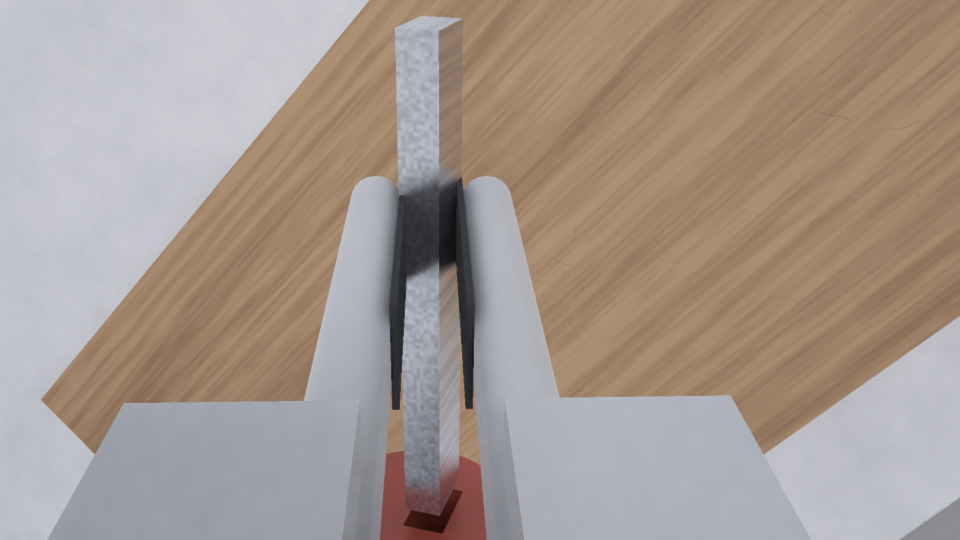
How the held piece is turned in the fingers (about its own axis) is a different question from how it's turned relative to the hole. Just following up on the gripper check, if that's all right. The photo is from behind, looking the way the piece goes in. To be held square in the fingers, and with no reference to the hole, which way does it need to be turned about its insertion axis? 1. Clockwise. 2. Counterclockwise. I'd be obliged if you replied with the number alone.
2
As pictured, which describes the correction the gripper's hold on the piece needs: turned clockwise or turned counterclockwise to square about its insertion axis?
It needs to be turned counterclockwise.
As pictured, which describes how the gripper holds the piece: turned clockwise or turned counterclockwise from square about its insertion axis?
It's held turned clockwise from square.
